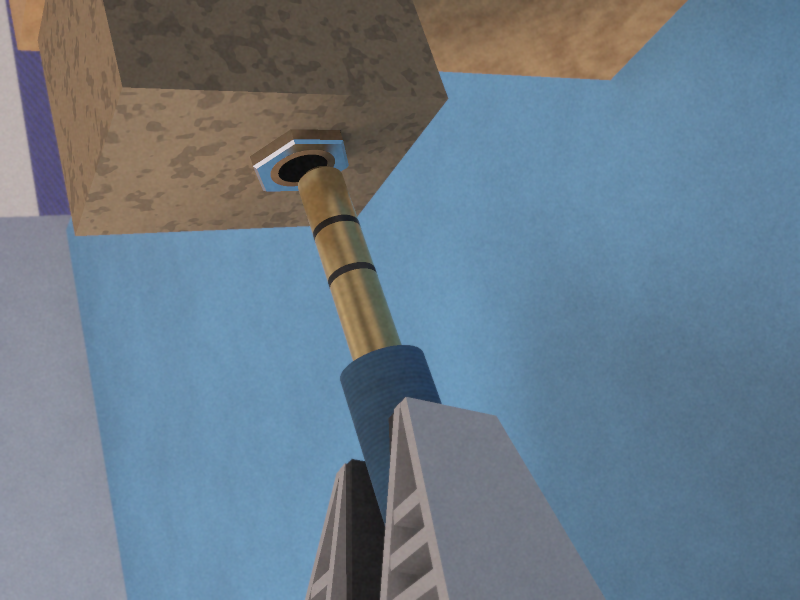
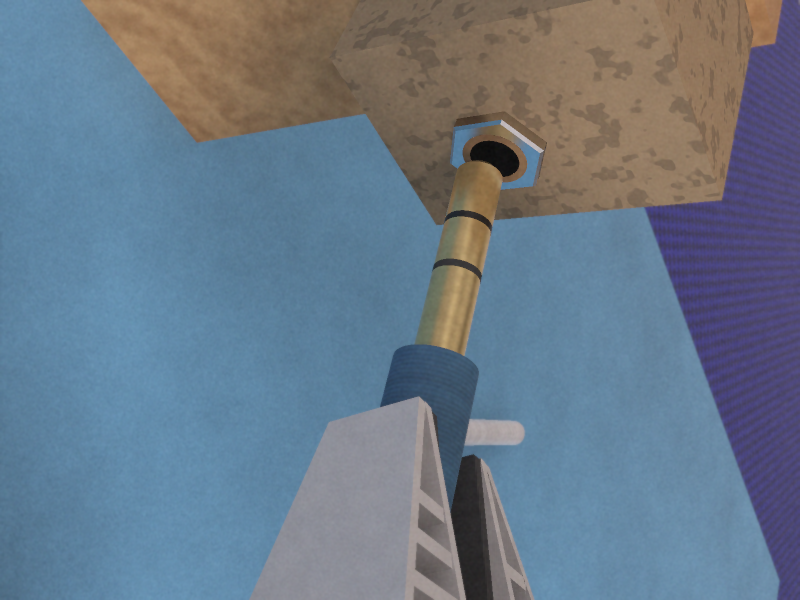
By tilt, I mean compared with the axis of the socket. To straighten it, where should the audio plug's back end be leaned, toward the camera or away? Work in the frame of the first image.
It should be leaned away from the camera.
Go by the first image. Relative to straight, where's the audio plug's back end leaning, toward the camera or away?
It's leaning toward the camera.
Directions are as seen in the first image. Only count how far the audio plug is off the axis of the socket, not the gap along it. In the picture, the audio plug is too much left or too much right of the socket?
Too much right
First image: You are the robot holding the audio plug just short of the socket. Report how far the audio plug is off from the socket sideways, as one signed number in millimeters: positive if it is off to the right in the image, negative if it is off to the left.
+1.7 mm
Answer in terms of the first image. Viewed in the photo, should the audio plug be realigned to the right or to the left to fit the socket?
Left
